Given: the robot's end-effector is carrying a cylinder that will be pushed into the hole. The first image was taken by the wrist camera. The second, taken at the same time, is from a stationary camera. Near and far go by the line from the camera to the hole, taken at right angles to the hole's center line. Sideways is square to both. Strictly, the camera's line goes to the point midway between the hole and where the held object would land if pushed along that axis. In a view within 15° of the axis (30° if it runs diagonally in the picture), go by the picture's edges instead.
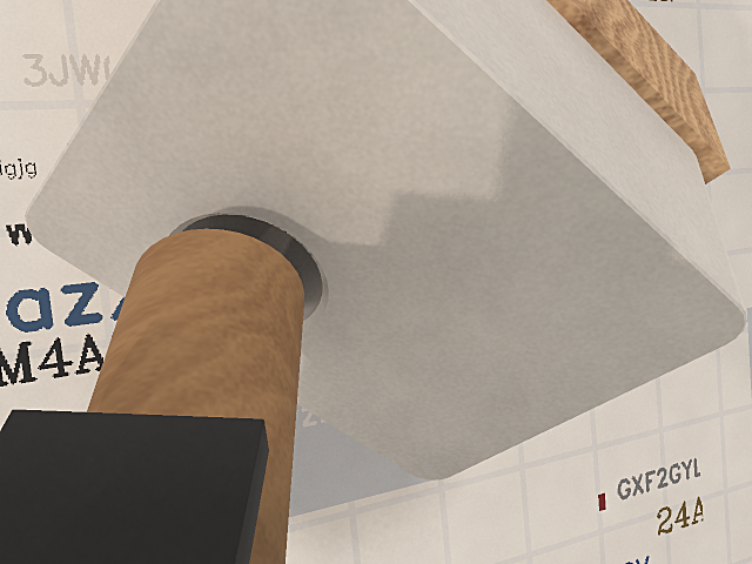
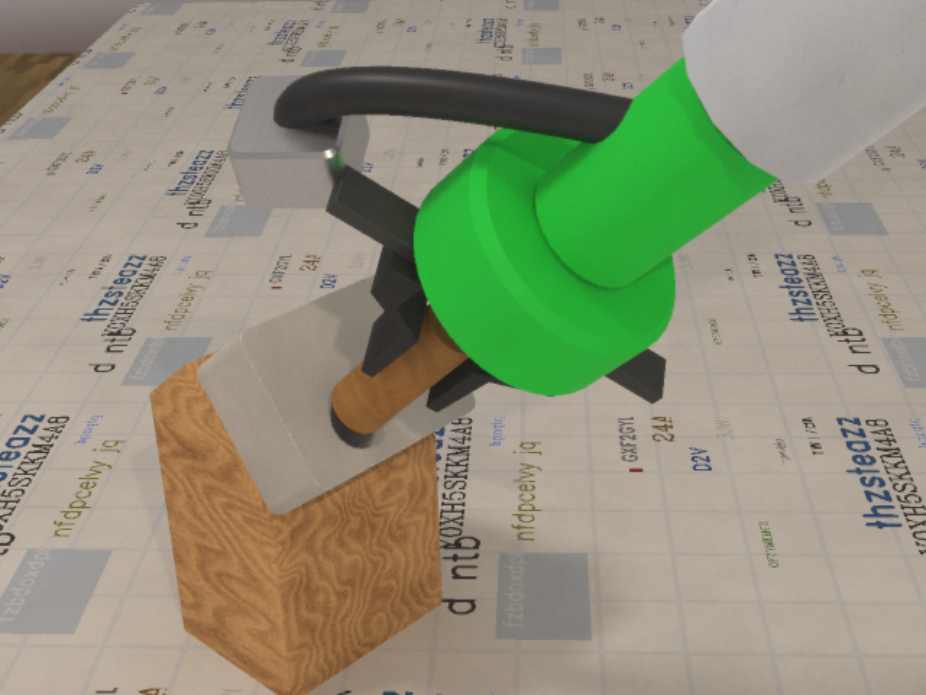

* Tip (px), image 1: (219, 294)
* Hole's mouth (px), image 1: (244, 281)
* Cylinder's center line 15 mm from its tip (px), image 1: (201, 387)
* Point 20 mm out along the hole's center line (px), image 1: (197, 392)
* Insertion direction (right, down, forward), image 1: [0.15, -0.67, 0.73]
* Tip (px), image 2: (358, 405)
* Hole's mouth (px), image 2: (359, 418)
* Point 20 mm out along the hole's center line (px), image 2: (387, 401)
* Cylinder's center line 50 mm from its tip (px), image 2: (438, 338)
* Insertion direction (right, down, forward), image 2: [-0.55, 0.33, 0.77]
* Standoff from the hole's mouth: 8.2 mm
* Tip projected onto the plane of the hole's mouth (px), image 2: (346, 412)
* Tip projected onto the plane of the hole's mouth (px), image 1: (238, 253)
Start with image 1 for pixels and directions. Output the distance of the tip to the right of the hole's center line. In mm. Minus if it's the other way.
-2.3
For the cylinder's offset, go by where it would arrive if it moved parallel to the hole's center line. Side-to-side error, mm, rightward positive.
-2.3 mm
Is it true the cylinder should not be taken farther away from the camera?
No
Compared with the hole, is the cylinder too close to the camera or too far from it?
Too close
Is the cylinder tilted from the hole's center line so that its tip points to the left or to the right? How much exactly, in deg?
Left, 9 deg
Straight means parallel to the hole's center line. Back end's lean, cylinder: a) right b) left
a
